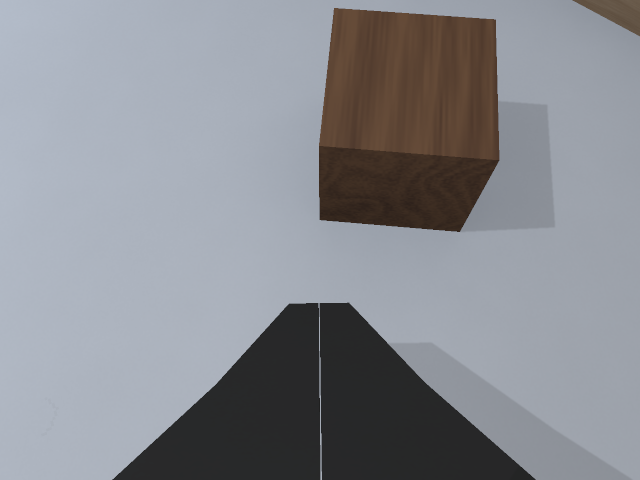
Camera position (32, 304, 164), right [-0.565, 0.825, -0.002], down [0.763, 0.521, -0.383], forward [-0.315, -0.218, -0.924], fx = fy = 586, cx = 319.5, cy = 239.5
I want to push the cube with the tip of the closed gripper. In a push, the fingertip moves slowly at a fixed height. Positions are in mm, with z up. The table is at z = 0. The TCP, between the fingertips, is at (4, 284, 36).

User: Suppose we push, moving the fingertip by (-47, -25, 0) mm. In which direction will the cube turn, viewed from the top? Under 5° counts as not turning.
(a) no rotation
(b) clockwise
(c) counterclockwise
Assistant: b

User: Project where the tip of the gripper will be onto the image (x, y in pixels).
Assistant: (341, 119)

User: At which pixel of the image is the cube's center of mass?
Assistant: (401, 127)
